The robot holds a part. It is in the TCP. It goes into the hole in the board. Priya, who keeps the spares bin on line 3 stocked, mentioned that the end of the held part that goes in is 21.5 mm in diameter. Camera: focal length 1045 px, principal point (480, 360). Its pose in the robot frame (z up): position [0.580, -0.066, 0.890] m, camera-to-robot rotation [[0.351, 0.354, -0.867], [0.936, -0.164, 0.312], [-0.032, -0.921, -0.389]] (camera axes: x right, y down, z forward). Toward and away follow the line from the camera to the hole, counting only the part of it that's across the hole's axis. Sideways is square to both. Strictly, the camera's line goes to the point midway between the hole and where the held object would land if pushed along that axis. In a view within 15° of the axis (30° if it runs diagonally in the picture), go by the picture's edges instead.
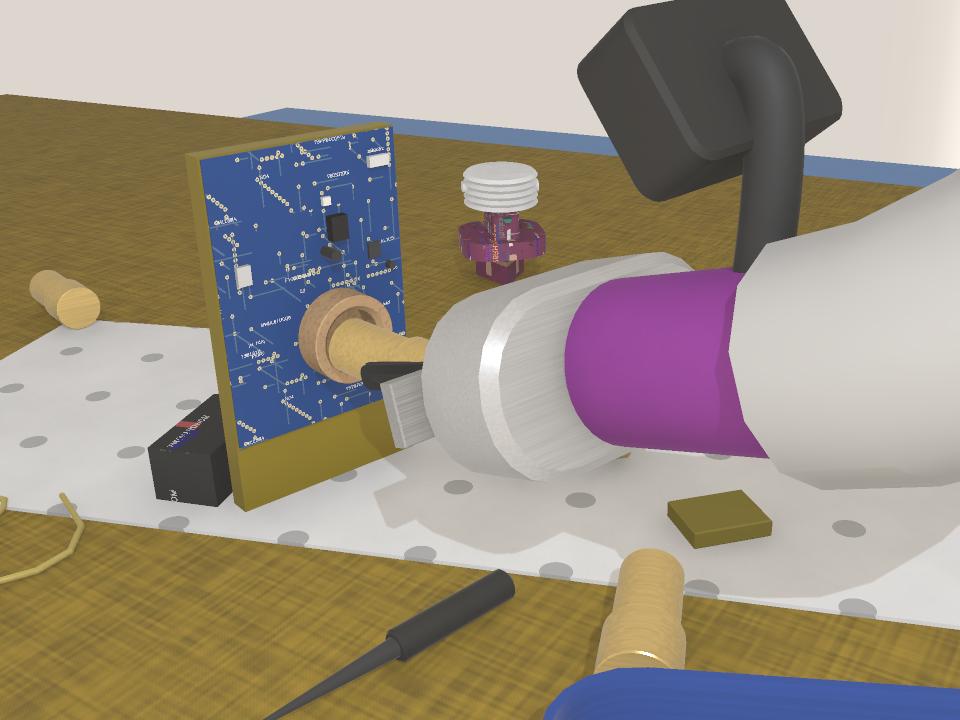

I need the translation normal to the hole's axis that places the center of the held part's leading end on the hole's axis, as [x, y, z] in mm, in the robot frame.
[-1.7, 4.8, -0.5]
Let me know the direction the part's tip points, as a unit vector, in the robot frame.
[-0.88, -0.46, 0.05]
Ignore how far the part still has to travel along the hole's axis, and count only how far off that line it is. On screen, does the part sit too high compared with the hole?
No
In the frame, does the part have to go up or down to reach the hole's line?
It has to go up in the frame.
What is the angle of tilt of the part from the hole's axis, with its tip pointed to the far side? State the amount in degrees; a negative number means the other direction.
-9
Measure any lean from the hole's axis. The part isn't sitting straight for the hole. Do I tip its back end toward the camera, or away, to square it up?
Toward
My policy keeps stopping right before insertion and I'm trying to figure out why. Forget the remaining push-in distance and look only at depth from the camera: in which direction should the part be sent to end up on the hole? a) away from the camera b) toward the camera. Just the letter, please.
a
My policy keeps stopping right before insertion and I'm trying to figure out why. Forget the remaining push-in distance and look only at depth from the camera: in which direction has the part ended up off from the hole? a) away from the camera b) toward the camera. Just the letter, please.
b
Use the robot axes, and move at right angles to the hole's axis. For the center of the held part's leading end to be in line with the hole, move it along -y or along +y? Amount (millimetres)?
4.8 mm +y
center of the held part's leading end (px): (349, 344)
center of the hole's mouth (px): (355, 340)
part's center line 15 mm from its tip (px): (376, 355)
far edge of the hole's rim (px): (376, 350)
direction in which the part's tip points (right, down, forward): [-0.75, -0.29, 0.60]
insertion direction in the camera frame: [-0.64, -0.28, 0.72]
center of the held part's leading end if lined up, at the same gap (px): (360, 342)
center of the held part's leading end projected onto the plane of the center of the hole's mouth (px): (344, 342)
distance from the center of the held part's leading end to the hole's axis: 5.1 mm
